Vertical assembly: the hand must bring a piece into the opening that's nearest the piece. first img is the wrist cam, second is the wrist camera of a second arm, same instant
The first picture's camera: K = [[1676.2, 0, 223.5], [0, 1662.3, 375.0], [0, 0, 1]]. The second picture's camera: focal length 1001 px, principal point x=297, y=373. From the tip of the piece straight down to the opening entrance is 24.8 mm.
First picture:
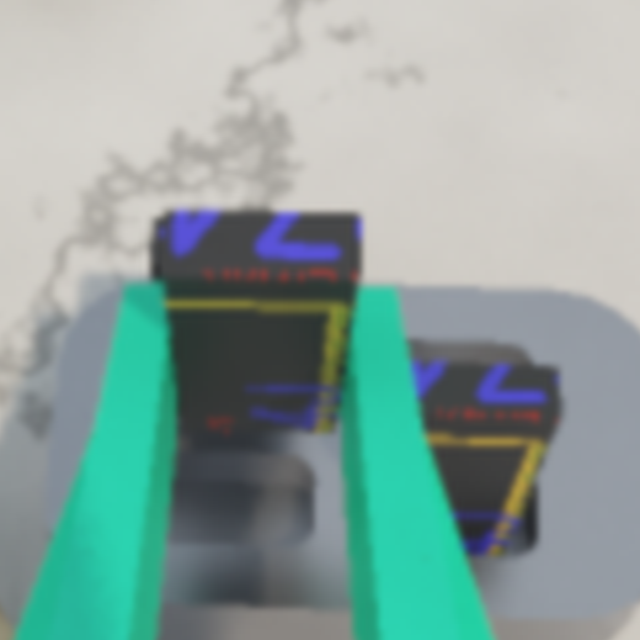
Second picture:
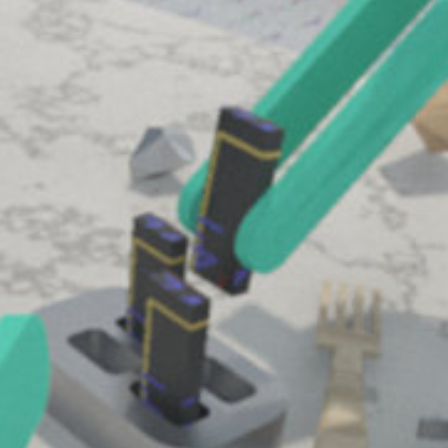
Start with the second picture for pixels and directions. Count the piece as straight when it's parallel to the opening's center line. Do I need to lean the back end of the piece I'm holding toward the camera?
Yes.
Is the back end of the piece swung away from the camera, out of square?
Yes
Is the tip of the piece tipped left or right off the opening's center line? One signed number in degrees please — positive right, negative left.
-5
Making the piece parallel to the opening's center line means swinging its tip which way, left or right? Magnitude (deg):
5 degrees right
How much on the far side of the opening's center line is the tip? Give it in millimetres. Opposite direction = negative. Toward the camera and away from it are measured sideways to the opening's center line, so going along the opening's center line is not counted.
2.5
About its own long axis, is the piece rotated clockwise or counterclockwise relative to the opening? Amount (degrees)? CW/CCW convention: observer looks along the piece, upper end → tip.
1 degree counterclockwise
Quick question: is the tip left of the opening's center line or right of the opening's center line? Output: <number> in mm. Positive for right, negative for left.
-2.6
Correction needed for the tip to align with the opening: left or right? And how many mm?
2.6 mm right
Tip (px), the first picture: x=258, y=404
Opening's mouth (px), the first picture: x=222, y=498
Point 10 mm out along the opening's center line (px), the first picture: x=221, y=462
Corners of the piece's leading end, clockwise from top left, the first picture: x=181, y=375, x=336, y=377, x=336, y=433, x=180, y=430
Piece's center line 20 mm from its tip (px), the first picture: x=259, y=330
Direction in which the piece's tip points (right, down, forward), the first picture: [0.01, 0.33, 0.94]
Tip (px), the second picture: x=217, y=281
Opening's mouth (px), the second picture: x=217, y=378
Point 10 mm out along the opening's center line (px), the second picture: x=221, y=343
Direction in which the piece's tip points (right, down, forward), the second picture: [-0.23, 0.85, 0.47]
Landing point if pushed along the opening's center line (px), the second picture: x=206, y=371
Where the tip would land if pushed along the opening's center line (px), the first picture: x=256, y=499
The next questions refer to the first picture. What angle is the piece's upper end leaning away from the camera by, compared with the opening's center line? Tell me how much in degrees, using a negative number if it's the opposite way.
-7
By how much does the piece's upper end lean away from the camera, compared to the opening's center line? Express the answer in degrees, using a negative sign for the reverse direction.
-7
